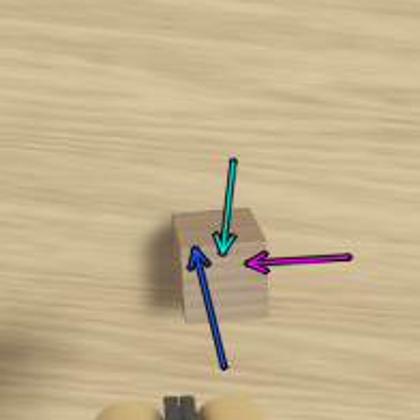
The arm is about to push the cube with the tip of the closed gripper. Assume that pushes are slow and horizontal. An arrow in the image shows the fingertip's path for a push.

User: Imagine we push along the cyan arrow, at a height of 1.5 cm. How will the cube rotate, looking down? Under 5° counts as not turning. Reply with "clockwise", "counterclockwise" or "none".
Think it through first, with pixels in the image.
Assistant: The push goes from [233, 161] to [222, 252].
In the image, it goes mostly down.
The center of mass is at [218, 263]. Projected to the push's height, it's at [221, 272].
The push's line passes through the center of mass.
Pushing down, through the center of mass, slides it with almost no turn.
Answer: none
